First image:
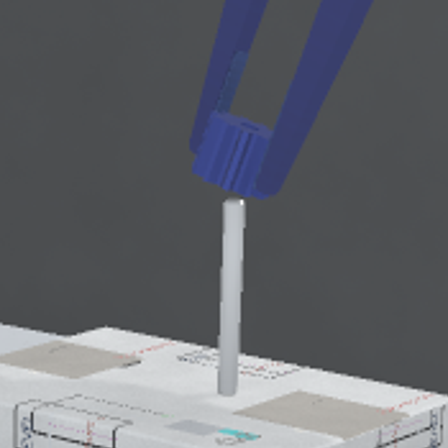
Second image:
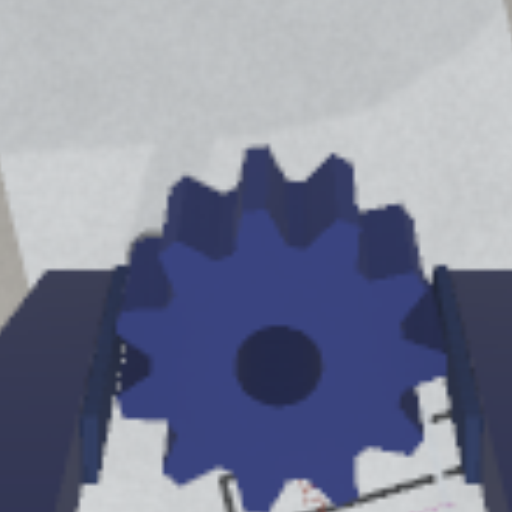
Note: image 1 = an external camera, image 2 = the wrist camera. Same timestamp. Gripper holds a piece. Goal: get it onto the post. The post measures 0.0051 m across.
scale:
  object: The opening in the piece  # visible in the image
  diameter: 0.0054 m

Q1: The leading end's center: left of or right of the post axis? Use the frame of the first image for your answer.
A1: left
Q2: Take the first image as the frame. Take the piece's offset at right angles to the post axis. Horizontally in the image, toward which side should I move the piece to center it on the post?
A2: The right.
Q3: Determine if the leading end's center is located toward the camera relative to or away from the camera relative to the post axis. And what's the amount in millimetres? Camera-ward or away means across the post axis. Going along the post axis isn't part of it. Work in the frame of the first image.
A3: 3 mm toward
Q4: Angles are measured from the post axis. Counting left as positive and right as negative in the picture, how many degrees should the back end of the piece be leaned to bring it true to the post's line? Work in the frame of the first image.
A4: 17.8°
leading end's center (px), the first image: (229, 183)
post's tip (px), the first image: (234, 199)
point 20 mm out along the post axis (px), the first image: (237, 119)
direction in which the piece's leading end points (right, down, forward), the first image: [-0.34, 0.88, 0.33]
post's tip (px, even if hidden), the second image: (276, 321)
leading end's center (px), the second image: (278, 289)
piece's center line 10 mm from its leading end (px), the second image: (278, 338)
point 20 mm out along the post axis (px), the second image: (349, 358)
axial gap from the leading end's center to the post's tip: 4 mm
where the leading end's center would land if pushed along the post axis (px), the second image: (264, 282)
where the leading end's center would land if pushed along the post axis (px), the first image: (228, 201)
